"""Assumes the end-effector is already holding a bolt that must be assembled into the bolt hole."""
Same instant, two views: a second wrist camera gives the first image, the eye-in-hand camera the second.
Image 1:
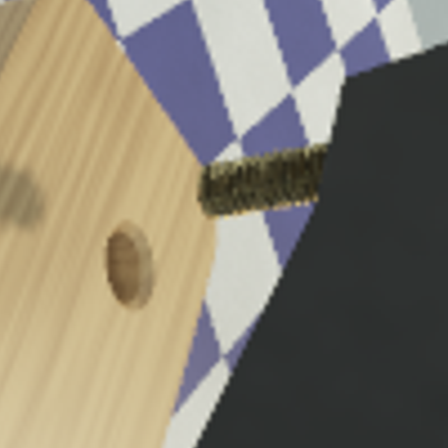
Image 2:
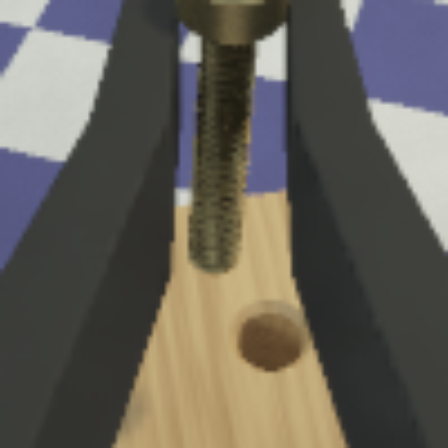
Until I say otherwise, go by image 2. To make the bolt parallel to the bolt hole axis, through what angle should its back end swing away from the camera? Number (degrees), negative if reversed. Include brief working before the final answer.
Leading end at x=213, y=254
30 mm back along its center line: x=228, y=45
If it were straight, that would be at x=209, y=45
The difference has a component of 0.4 px away from the camera
At about 6.93 px/mm, that's 0.4 / 6.93 = 0.1 mm
Its back end leans asin(0.1 / 30) = 0° that way
Answer: 0

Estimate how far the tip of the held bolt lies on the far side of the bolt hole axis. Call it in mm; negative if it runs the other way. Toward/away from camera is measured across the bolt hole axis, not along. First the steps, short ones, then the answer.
Image 2: leading end at x=213, y=254, bolt hole at x=270, y=335
Image 1: leading end at x=208, y=192, bolt hole at x=130, y=265
Let g be the gap along the axis, d the offset away from image 2's camera, and s the offset to the right in image 2
s ≈ -6.3 mm
In image 2 it looks 8.0 mm out along the axis: 0.62 g + 0.79 d + 0.02 s = 8.0
In image 1 it looks 9.0 mm out along the axis: 0.85 g + 0.43 d + 0.3 s = 9.0
Solving: g = 12.6 mm, d = 0.4 mm
Answer: 0.4

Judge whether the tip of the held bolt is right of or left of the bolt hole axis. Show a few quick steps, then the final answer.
Leading end at x=213, y=254, bolt hole at x=270, y=335
Gap along the axis ≈ 12.5 mm
Pushed straight in, it lands at x=215, y=332
Its miss has a component of 55.4 px left
Scale that way ≈ 8.83 px/mm
Offset = 55.4 / 8.83 = 6.3 mm
Answer: Left
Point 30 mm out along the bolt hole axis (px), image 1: x=379, y=207
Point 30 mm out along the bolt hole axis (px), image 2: x=271, y=139
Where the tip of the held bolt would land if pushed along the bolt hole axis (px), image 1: x=107, y=217
